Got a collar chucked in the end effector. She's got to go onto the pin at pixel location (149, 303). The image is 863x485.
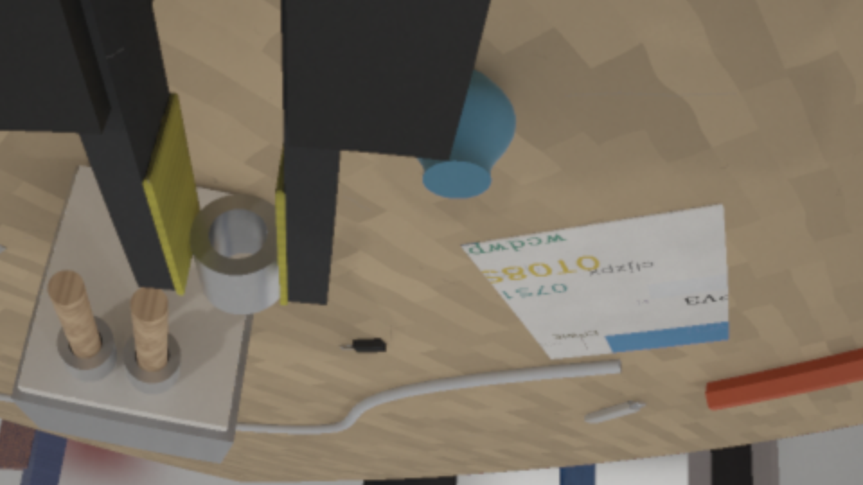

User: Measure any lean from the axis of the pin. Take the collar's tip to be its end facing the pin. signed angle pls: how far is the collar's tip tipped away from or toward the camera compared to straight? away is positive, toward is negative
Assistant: -7°
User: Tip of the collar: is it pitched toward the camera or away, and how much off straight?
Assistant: Toward, 7°
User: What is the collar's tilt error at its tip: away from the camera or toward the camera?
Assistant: The tip is off by 7° toward the camera.
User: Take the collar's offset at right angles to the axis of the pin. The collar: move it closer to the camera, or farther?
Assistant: Farther
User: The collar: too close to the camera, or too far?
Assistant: Too close
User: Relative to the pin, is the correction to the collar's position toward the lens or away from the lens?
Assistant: Away from the lens
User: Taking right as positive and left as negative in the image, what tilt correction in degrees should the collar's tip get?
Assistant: -11°
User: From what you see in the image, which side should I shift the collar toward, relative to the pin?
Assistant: The left
